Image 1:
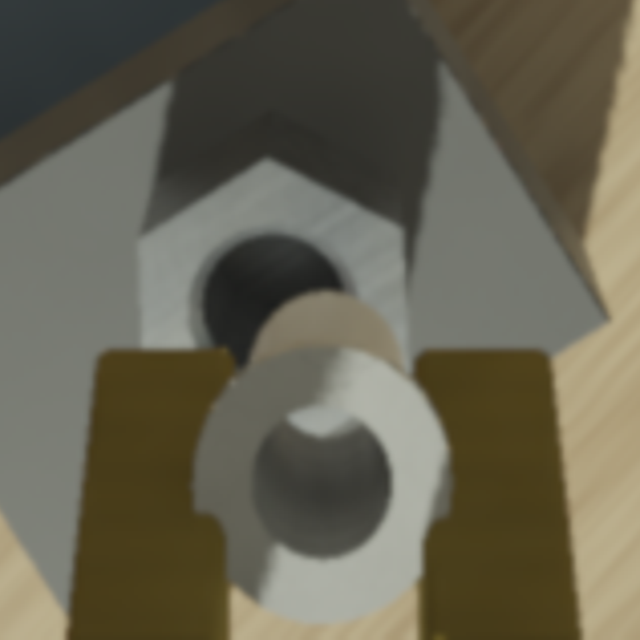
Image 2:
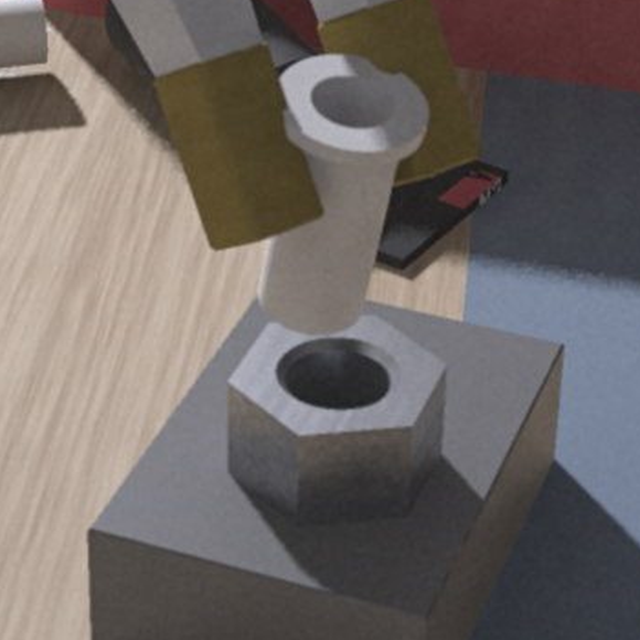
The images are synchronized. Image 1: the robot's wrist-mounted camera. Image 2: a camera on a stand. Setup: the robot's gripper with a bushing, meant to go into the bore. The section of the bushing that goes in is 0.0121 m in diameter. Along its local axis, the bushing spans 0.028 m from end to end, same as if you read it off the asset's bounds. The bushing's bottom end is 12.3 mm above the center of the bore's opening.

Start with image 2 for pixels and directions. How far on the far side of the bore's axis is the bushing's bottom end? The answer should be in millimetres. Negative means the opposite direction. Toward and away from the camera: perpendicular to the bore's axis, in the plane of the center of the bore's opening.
-3.0
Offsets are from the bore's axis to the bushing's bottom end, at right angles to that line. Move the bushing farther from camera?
Yes
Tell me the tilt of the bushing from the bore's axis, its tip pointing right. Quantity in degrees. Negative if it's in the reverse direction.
-7.9
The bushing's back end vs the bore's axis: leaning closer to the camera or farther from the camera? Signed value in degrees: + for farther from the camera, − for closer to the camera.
-8.8
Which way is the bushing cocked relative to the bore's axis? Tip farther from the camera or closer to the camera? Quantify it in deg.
Farther, 8.8 deg
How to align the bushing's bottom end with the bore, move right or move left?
Right
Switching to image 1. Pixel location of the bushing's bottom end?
[327, 373]
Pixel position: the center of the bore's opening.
[273, 310]
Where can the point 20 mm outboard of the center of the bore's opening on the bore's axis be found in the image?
[266, 424]
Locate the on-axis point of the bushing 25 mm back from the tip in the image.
[322, 467]
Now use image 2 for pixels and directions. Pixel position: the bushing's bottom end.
[310, 298]
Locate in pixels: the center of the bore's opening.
[338, 372]
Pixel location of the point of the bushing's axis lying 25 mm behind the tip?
[347, 126]
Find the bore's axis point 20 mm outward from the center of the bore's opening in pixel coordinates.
[342, 227]
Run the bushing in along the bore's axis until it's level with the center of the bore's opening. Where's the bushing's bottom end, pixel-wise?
[308, 387]
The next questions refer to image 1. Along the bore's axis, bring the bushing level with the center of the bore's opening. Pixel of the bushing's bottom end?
[327, 307]
